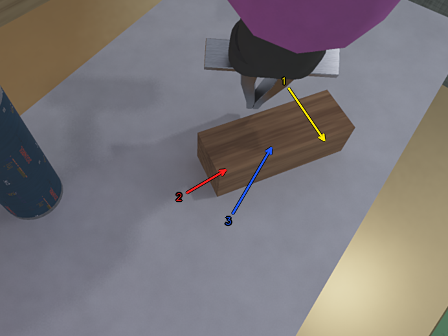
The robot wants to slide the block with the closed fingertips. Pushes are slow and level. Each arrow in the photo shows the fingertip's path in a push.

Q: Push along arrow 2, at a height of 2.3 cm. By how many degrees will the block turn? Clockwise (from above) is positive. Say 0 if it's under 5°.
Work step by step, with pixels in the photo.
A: The push goes from (187, 192) to (225, 170).
In the photo, it goes mostly right.
The center of mass is at (273, 142).
The push's line passes through the center of mass.
Pushing right, through the center of mass, slides it with almost no turn.
Answer: 0
